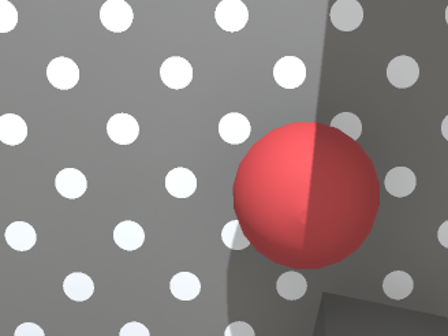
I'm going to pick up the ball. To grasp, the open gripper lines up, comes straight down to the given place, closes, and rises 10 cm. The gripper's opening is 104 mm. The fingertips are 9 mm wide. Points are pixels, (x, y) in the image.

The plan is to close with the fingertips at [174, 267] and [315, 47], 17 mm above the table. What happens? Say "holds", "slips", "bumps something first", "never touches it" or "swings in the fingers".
slips
